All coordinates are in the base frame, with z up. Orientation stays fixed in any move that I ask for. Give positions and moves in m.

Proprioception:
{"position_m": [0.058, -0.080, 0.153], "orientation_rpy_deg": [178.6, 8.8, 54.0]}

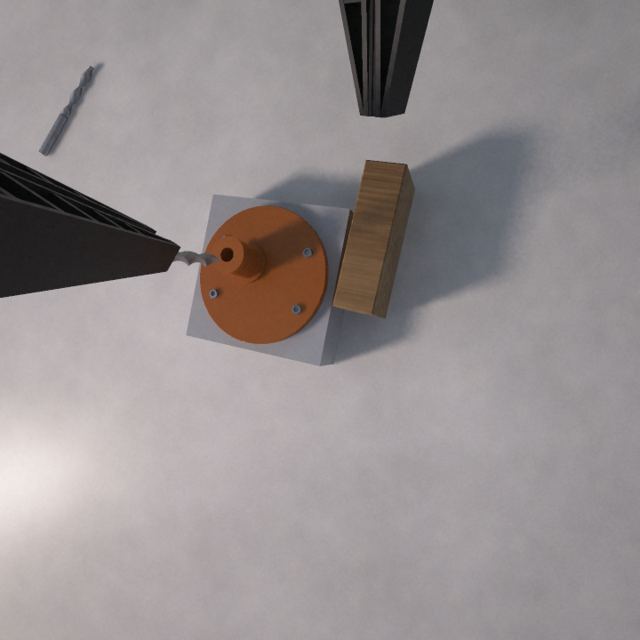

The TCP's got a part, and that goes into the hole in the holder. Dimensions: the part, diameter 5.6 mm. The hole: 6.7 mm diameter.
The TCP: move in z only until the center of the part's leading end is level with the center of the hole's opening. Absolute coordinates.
[0.058, -0.080, 0.139]

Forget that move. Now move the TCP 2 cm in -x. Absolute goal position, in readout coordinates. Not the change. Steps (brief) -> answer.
Now at [0.058, -0.080, 0.153]
Move by [-0.020, 0.000, 0.000]
x: 0.058 - 0.020 = 0.038
y: -0.080 + 0.000 = -0.080
z: 0.153 + 0.000 = 0.153
So: [0.038, -0.080, 0.153]
